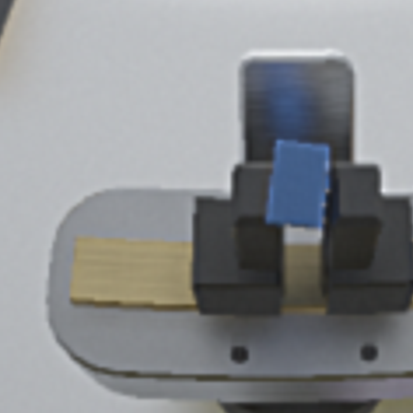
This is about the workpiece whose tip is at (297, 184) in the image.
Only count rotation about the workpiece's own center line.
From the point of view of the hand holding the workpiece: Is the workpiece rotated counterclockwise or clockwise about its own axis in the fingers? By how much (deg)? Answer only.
8° counterclockwise
